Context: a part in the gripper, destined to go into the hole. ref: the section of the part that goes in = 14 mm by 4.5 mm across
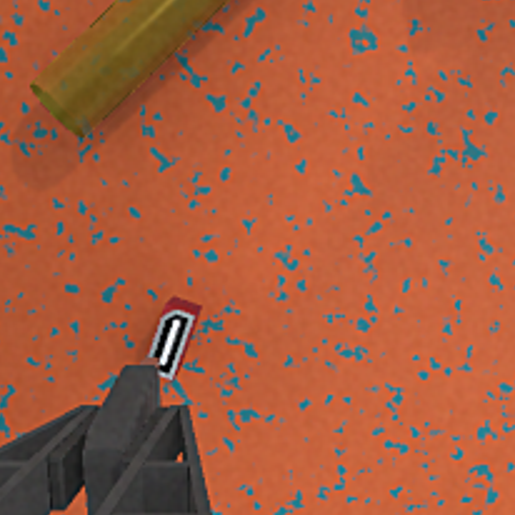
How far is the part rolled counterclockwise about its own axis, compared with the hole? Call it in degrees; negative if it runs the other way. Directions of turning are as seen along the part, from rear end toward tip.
21
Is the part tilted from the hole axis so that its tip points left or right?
Left
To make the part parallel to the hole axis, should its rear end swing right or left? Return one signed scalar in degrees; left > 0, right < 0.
3
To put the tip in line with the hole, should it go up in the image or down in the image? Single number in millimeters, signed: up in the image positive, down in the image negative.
5
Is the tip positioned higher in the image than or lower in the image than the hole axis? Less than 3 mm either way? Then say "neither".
Lower
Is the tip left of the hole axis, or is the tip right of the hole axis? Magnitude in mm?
0 mm
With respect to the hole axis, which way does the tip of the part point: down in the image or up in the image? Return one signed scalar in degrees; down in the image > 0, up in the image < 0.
-3
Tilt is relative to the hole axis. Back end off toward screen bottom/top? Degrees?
Toward screen bottom, 3°
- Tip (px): (149, 390)
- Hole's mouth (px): (169, 343)
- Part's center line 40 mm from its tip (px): (113, 476)
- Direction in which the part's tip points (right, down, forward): [-0.08, -0.28, 0.96]
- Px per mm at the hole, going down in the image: 4.2
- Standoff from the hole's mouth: 22 mm
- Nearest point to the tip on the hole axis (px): (150, 367)
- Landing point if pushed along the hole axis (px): (168, 362)
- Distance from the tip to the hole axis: 5 mm
